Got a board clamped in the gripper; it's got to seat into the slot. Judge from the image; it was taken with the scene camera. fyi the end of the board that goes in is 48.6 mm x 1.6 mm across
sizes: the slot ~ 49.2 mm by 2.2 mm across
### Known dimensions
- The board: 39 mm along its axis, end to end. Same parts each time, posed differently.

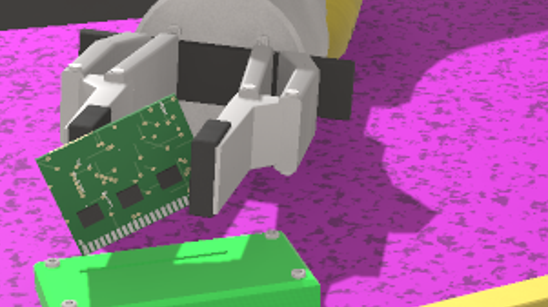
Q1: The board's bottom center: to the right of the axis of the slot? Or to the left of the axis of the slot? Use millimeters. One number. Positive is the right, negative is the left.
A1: -0.9
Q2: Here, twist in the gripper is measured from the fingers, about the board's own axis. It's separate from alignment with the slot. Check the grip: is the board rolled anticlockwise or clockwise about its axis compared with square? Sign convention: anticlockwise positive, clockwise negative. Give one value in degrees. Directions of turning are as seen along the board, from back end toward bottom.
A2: 32
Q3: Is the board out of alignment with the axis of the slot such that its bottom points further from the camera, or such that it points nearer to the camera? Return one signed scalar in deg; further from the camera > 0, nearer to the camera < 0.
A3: 7
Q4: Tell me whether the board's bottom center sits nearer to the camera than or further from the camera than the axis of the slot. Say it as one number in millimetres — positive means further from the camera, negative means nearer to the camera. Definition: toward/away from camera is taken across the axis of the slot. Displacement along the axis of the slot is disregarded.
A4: 5.6
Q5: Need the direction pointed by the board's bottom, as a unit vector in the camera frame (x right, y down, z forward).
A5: [0.28, 0.79, 0.54]
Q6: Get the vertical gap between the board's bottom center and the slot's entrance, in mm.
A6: 11.3 mm

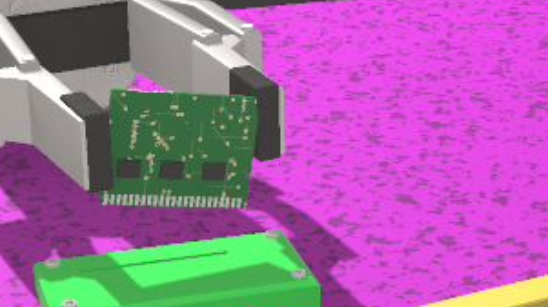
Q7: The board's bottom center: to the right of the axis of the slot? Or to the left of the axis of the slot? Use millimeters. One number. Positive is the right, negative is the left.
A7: 6.8
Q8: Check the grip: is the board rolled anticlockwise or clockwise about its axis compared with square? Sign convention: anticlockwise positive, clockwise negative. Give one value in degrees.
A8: -9
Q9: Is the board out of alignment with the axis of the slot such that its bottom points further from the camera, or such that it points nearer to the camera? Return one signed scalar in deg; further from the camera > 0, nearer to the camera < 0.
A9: -2
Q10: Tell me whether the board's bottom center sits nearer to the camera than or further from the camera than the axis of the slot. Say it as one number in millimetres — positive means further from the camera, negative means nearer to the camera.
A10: 1.1
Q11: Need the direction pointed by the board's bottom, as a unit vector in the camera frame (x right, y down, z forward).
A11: [-0.17, 0.92, 0.34]
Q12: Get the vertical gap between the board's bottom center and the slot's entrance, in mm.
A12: 19.0 mm

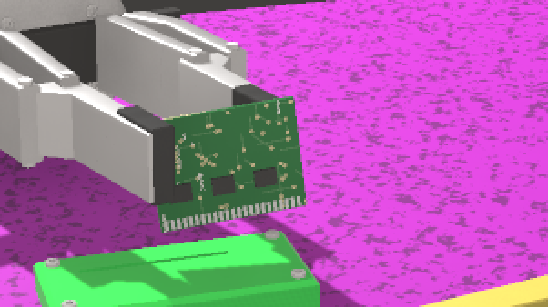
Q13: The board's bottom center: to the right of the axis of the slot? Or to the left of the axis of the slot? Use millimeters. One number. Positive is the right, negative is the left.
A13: 26.5
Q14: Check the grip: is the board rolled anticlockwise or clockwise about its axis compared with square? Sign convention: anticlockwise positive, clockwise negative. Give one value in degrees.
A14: -23
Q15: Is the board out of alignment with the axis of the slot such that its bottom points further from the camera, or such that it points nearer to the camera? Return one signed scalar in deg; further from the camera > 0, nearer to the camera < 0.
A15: 1
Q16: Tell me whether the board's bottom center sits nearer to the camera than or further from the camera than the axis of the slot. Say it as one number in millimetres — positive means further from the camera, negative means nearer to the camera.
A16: 3.2
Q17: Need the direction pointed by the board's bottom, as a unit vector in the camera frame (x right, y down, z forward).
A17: [0.08, 0.90, 0.43]
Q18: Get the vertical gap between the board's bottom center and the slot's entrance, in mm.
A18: 13.0 mm

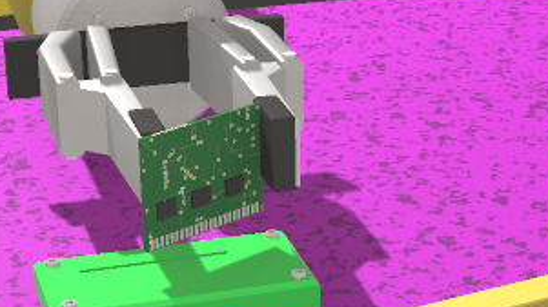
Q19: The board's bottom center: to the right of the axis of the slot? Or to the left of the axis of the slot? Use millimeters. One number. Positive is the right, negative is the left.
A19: 16.8
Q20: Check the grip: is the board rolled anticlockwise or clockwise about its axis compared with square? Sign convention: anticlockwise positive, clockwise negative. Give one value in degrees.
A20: 26
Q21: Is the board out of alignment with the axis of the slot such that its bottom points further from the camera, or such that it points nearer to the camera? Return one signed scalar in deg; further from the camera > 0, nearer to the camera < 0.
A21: 0
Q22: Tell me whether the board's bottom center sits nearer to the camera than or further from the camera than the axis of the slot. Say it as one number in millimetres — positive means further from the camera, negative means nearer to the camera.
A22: 0.1
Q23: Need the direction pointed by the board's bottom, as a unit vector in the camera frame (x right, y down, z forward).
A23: [-0.02, 0.91, 0.41]
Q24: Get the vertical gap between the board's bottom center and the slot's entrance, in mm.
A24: 10.3 mm

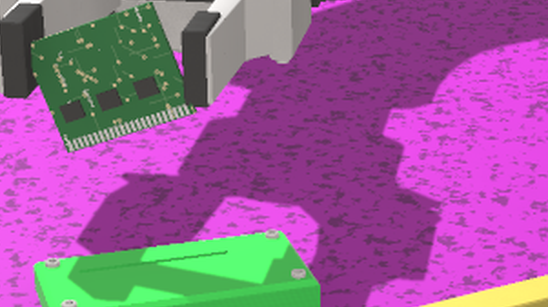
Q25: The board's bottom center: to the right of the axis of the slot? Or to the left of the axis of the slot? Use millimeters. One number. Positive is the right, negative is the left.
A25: -5.1
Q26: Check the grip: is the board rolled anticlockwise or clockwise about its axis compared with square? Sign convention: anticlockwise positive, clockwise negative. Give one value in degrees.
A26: -7
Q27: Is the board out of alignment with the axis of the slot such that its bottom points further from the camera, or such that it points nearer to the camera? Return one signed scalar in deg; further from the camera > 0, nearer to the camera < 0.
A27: -11
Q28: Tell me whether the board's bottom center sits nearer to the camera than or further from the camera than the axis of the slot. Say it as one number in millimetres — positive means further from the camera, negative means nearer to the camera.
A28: 19.6
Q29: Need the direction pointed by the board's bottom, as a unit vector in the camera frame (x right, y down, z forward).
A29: [0.34, 0.90, 0.27]
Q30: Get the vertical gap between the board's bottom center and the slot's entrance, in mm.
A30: 38.0 mm

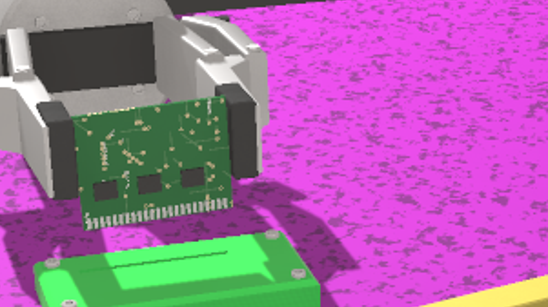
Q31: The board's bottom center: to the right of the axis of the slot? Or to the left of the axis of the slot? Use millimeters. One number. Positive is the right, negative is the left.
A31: 2.1
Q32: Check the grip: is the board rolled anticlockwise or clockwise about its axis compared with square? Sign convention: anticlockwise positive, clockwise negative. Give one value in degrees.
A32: 0
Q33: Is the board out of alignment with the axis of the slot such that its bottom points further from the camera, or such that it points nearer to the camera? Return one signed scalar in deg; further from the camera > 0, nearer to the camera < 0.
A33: 0
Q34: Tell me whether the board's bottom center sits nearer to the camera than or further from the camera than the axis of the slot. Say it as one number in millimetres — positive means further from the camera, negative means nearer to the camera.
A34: -4.3
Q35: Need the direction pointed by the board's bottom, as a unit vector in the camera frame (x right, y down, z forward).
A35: [0.02, 0.91, 0.42]
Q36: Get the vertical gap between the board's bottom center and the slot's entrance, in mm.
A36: 17.3 mm

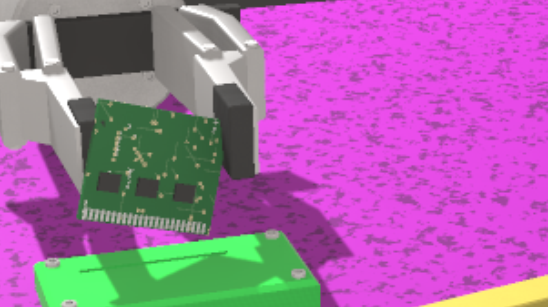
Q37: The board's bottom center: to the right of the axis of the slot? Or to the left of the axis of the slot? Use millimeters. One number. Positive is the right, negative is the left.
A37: -2.8
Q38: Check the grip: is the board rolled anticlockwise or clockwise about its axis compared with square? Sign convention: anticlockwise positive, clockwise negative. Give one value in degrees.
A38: 19
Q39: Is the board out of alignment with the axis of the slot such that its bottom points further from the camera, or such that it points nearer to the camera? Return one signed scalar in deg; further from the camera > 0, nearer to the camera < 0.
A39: -19
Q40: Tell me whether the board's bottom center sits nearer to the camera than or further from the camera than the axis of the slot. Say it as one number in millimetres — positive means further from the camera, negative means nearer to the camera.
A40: -2.8
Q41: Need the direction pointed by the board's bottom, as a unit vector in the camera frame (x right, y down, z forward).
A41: [-0.19, 0.98, 0.07]
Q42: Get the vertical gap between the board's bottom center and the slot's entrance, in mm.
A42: 13.7 mm

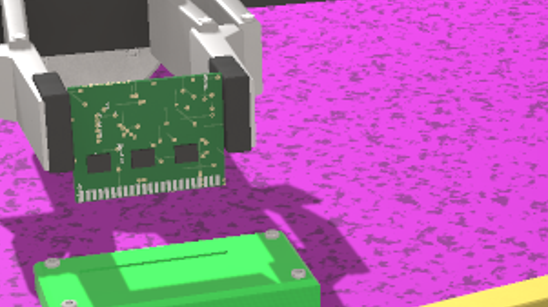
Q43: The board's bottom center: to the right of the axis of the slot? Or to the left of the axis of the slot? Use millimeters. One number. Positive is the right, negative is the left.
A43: 0.0
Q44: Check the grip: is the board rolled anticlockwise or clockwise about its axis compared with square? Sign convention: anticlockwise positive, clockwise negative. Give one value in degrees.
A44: 0
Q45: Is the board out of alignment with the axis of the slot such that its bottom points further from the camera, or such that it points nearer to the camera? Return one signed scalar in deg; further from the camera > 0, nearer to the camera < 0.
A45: 0
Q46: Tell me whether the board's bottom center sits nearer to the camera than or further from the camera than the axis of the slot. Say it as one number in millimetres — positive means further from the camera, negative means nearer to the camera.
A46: 0.0
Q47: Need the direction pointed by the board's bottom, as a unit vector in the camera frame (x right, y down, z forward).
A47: [-0.02, 0.91, 0.41]
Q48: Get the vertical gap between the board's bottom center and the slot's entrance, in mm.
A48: 24.4 mm
